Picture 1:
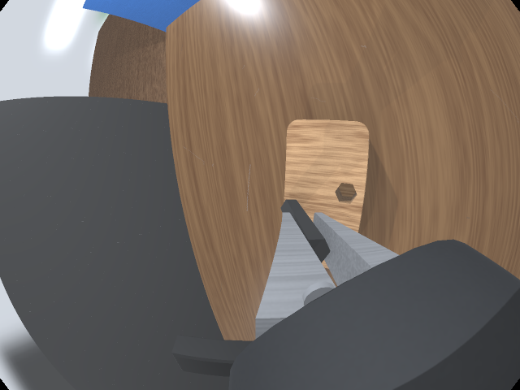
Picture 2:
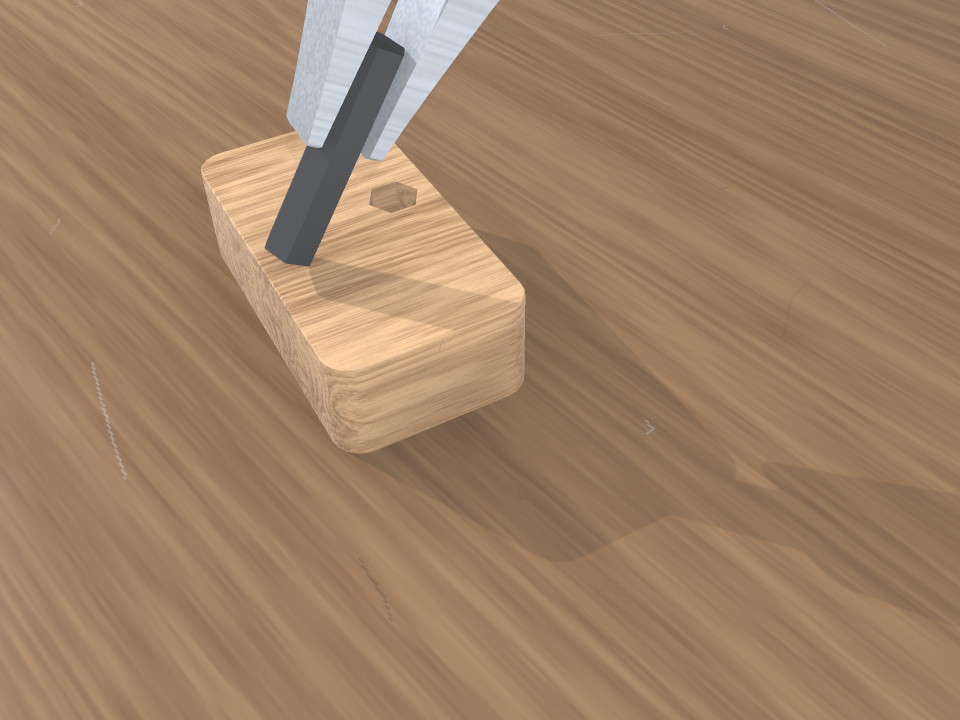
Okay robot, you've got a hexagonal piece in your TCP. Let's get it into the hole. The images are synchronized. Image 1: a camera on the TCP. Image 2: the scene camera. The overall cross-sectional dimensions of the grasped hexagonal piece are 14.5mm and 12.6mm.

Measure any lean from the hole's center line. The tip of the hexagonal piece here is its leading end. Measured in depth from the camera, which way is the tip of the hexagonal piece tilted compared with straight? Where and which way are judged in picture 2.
Toward the camera

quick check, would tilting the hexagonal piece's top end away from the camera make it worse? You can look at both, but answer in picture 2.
yes

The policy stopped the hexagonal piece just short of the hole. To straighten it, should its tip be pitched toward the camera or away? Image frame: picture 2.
Its tip should be pitched away from the camera.

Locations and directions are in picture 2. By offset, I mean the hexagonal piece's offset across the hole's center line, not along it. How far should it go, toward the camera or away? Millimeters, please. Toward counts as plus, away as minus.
-25.8 mm

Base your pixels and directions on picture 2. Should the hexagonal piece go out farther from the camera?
Yes

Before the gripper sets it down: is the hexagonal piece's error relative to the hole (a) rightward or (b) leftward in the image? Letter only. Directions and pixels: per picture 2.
b

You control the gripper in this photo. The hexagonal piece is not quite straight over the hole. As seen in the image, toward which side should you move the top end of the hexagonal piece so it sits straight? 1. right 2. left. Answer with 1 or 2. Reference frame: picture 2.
2

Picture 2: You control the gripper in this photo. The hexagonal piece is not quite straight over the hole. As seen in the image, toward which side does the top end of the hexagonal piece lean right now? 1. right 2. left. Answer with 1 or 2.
1

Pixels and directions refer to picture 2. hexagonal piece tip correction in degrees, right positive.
29.1
